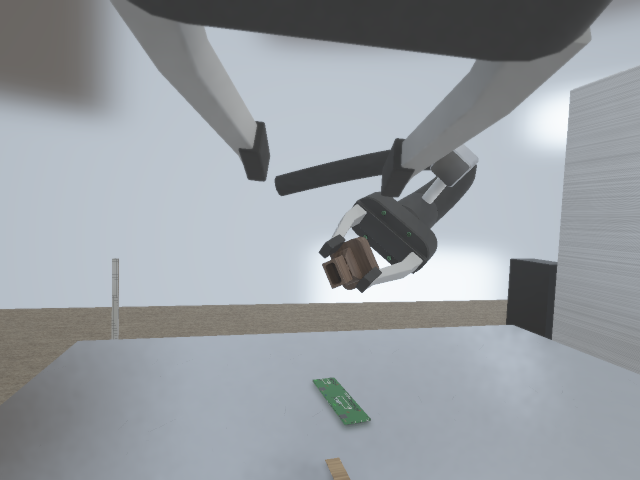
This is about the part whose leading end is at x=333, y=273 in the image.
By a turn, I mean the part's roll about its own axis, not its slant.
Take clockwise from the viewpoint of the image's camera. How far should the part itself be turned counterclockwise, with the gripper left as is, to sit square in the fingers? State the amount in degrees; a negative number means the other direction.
26
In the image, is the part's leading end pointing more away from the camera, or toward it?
toward
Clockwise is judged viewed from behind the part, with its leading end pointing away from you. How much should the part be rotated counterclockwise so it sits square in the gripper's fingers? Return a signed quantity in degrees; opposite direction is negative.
-26
